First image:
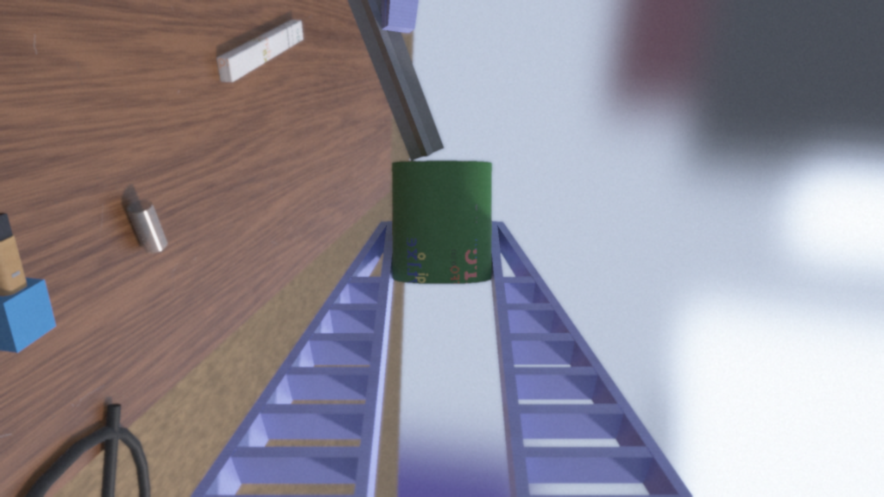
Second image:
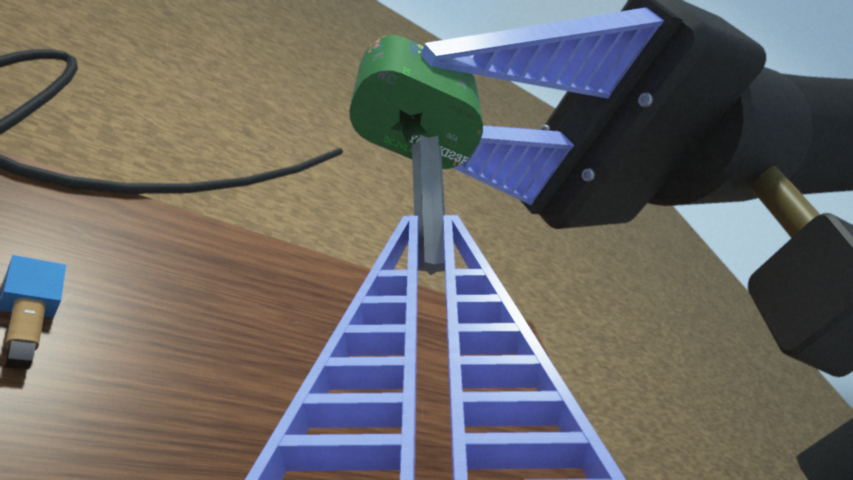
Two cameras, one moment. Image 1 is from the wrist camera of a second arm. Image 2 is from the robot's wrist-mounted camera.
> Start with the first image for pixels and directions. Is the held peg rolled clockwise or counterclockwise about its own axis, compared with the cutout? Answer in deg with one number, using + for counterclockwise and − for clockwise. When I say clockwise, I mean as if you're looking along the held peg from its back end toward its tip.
0
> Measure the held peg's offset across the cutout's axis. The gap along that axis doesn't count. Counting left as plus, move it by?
-1.7 mm
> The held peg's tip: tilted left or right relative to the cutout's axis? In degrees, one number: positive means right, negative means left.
21
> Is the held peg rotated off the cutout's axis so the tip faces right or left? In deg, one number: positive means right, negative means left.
21
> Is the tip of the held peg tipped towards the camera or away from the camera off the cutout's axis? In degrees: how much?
away, 13°
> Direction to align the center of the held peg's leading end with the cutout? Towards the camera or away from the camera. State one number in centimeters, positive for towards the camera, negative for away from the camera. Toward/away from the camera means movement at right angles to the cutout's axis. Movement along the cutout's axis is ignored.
-0.58
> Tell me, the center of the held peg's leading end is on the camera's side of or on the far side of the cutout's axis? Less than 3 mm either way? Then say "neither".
camera's side
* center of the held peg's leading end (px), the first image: (427, 153)
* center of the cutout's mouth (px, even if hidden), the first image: (435, 165)
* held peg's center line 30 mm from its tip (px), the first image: (373, 14)
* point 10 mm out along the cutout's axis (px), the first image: (435, 119)
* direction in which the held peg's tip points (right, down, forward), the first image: [0.35, 0.89, 0.29]
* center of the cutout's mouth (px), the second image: (409, 125)
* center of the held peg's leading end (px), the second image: (427, 143)
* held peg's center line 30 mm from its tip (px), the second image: (432, 246)
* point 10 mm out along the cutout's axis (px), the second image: (408, 144)
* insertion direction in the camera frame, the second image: [0.00, -0.62, 0.78]
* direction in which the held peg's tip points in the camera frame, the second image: [-0.04, -0.89, 0.46]
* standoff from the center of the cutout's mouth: 0.21 cm
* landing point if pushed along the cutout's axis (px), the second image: (427, 139)
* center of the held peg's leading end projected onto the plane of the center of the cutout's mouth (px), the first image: (427, 163)
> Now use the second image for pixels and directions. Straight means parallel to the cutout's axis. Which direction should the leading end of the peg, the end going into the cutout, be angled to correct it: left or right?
right
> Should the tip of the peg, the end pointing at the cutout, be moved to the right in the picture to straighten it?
Yes
